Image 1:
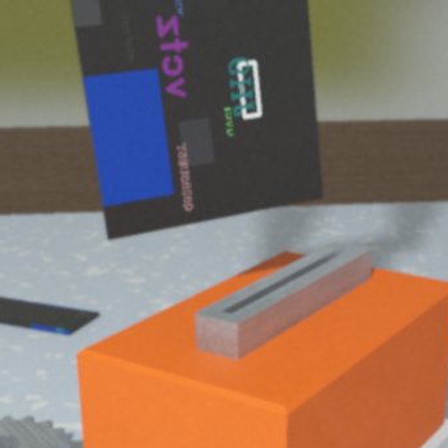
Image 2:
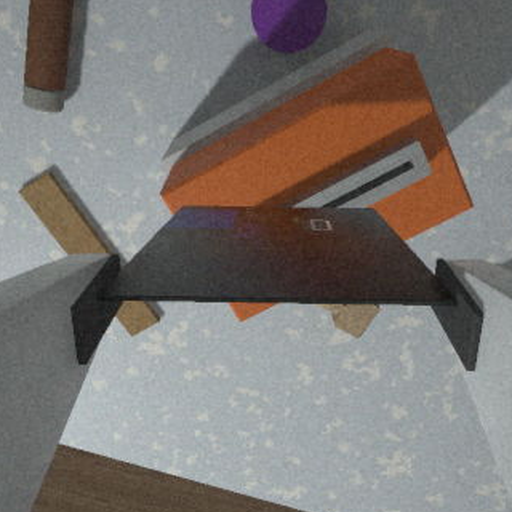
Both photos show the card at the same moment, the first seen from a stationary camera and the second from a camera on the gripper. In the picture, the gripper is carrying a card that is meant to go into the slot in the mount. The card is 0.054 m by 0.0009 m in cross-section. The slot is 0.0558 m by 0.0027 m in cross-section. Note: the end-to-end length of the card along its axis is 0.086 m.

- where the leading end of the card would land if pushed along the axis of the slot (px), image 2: x=275, y=193
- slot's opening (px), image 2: x=329, y=206
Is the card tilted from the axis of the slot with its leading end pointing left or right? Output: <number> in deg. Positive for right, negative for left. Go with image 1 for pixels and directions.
6
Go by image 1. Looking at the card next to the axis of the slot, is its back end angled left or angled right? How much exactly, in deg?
left, 6°
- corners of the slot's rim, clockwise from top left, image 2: x=248, y=244, x=411, y=159, x=414, y=167, x=252, y=251
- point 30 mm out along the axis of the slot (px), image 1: x=295, y=148
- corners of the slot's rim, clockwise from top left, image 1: x=221, y=311, x=341, y=247, x=351, y=249, x=231, y=313
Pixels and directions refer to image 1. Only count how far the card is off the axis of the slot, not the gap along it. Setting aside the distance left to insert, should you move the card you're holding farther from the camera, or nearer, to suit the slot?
Farther
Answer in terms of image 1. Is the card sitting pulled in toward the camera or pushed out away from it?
Pulled in toward the camera, 4.6 mm.
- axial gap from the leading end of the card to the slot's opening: 15.4 mm
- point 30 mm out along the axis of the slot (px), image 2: x=343, y=239
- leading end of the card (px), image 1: x=220, y=218
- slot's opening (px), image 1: x=292, y=277
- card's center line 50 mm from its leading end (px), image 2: x=277, y=247
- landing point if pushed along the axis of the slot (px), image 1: x=221, y=283
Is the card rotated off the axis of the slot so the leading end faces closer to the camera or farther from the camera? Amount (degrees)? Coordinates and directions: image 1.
closer, 5°
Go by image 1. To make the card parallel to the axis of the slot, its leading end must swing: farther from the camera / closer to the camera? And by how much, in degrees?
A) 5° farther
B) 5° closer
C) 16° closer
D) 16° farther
A
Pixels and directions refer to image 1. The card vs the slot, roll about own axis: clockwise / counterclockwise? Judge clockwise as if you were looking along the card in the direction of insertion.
clockwise
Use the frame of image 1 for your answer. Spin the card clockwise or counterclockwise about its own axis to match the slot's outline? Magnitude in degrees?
counterclockwise, 29°
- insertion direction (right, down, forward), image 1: [0.00, 0.91, 0.42]
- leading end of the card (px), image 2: x=278, y=208
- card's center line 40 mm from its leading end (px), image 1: x=199, y=28
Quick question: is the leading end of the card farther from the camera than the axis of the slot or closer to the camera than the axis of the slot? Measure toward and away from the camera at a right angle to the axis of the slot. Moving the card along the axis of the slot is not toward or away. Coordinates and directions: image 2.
closer
